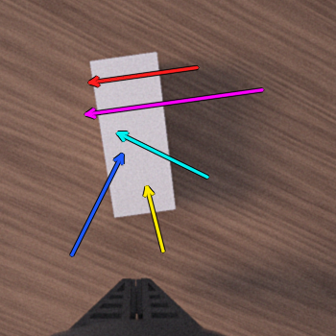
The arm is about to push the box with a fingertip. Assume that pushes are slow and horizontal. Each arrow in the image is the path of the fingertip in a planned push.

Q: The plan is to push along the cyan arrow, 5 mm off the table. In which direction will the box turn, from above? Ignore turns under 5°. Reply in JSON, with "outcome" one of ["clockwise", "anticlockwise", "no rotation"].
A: {"outcome": "clockwise"}
